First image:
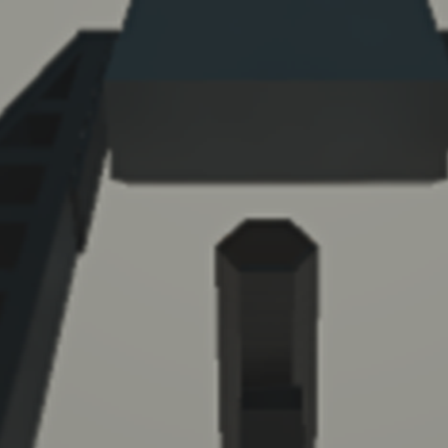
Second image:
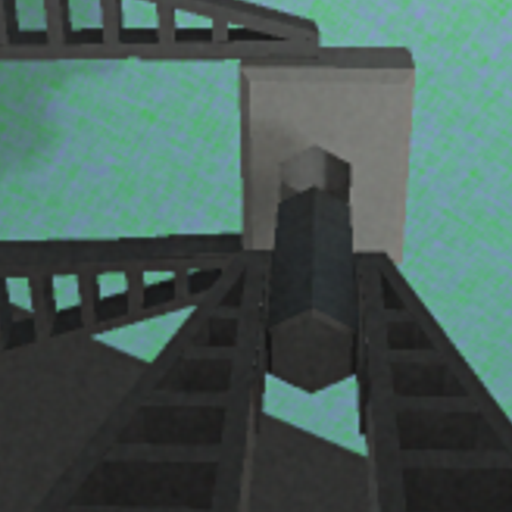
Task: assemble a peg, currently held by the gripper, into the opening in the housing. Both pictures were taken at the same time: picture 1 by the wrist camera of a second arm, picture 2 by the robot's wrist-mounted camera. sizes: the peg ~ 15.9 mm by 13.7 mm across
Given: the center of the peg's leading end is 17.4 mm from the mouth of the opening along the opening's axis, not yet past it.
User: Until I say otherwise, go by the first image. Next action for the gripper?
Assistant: It's lined up and straight, so guide it straight in.
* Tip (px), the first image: [267, 240]
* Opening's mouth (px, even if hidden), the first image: [266, 138]
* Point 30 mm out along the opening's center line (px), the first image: [267, 310]
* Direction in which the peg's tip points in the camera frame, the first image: [0.00, -0.92, -0.39]
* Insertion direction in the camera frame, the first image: [0.00, -0.92, -0.39]
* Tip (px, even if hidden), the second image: [313, 221]
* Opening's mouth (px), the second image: [314, 182]
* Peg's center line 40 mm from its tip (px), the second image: [311, 340]
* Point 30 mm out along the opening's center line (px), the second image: [313, 253]
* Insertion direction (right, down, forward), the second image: [0.02, -0.47, 0.88]
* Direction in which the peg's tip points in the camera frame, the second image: [0.02, -0.47, 0.88]
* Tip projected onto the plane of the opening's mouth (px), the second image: [314, 182]
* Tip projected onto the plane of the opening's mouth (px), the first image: [266, 138]
